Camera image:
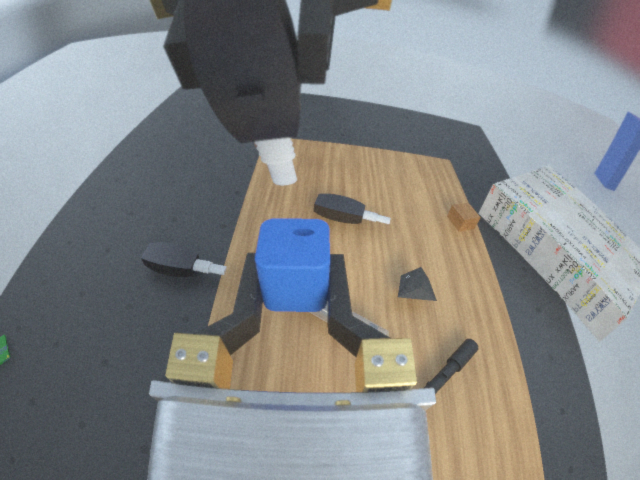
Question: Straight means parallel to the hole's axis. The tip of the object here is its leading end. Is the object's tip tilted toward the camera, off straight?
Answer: No.
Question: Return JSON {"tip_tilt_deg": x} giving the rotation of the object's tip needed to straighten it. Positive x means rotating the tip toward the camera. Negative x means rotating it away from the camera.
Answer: {"tip_tilt_deg": 16}
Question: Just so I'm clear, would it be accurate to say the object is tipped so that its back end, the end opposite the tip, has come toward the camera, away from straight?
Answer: Yes
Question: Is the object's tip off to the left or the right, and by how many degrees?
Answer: The right, 8°
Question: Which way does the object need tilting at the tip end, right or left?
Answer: Left
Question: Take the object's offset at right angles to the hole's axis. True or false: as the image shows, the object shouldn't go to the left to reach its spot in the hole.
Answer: True
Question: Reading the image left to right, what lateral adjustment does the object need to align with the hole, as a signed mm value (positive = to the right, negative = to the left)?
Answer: +5.9 mm
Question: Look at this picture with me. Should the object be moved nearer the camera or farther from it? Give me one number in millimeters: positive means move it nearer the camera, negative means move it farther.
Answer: +2.3 mm
